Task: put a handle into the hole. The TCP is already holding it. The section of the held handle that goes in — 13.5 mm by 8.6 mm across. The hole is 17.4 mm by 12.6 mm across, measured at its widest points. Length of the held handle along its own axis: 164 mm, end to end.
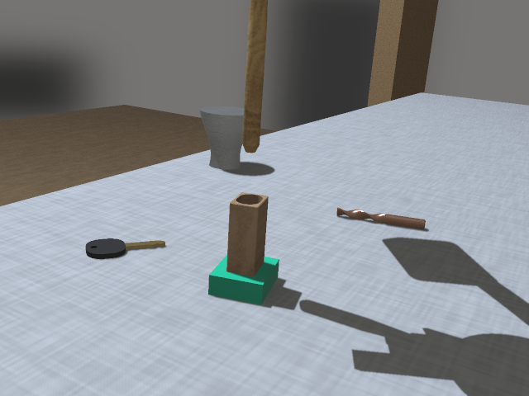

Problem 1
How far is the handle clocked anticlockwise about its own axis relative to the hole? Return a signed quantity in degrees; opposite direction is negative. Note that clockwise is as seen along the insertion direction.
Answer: 18.1
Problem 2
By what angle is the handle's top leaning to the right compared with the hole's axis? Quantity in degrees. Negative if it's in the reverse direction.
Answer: 0.0
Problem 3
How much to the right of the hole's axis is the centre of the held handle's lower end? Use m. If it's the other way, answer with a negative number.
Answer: -0.0010
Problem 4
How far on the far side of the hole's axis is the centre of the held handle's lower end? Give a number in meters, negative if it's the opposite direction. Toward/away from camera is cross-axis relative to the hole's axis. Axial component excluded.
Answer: 0.0003
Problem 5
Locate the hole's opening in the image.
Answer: [249, 199]
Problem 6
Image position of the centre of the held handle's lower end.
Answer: [250, 151]
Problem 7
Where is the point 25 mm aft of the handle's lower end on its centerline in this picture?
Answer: [253, 101]
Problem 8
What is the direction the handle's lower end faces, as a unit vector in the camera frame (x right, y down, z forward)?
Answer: [-0.06, 0.95, 0.31]
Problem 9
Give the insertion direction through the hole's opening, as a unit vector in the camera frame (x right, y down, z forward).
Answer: [-0.06, 0.95, 0.31]
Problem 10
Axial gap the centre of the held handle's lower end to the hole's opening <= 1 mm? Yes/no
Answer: No
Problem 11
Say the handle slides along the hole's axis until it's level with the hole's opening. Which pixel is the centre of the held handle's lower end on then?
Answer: [247, 198]
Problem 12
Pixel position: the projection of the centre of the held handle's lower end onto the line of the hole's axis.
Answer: [252, 151]
